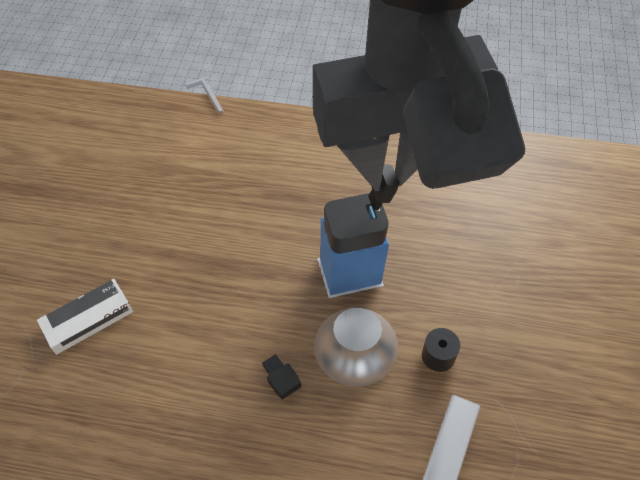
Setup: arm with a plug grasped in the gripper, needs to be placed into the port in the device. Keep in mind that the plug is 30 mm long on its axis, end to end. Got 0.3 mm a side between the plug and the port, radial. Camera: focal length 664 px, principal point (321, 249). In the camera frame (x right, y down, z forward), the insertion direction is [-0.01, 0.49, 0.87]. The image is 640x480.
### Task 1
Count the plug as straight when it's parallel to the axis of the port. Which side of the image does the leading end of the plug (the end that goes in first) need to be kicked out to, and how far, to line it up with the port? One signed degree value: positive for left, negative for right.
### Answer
-15°

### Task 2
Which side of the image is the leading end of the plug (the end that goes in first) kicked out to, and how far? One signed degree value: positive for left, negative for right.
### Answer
15°

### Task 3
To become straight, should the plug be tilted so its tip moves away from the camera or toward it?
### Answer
It should be tilted so its tip moves away from the camera.

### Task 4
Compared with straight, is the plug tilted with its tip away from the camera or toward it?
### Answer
It's tilted with its tip toward the camera.

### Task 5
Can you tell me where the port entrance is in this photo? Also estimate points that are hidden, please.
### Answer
(371, 211)

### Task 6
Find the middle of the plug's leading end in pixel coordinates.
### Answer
(373, 203)

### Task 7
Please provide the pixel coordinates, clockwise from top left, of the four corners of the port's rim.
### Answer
(365, 204), (372, 203), (377, 218), (370, 219)

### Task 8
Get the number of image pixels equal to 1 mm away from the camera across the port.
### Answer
1.2

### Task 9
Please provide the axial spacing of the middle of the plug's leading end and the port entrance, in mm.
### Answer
11.9

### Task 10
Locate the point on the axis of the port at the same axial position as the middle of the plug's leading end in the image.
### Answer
(372, 201)

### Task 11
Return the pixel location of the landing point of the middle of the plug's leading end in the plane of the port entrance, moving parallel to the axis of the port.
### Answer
(372, 212)
